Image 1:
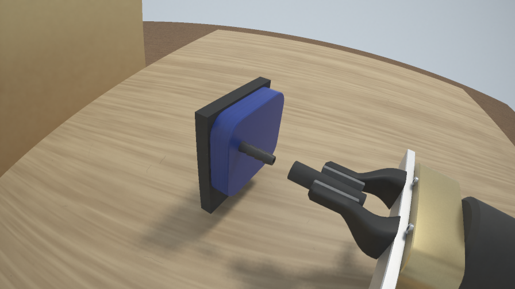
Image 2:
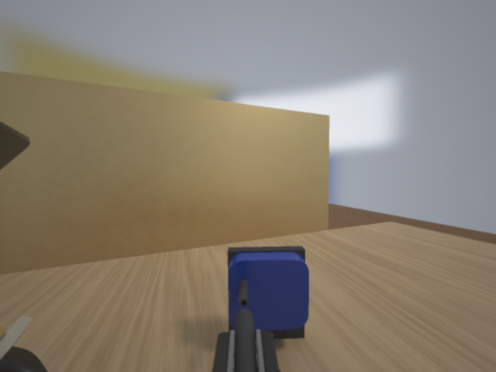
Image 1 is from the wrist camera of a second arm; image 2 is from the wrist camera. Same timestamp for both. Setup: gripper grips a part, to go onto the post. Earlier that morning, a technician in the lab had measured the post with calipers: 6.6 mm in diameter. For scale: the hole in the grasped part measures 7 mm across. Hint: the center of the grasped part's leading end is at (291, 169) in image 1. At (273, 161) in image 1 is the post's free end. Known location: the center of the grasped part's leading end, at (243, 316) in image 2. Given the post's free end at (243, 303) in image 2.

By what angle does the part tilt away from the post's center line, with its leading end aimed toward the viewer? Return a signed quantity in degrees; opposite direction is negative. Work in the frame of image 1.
4
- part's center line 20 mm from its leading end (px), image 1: (326, 186)
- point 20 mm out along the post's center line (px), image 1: (307, 176)
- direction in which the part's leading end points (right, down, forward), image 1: [-0.86, -0.42, 0.30]
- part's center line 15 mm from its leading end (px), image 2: (244, 342)
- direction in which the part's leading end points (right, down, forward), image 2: [-0.06, -0.12, 0.99]
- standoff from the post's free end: 10.8 mm
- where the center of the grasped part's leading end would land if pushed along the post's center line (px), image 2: (243, 303)
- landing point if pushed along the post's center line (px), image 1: (273, 161)

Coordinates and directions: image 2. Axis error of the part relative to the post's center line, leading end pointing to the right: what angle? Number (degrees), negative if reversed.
-2
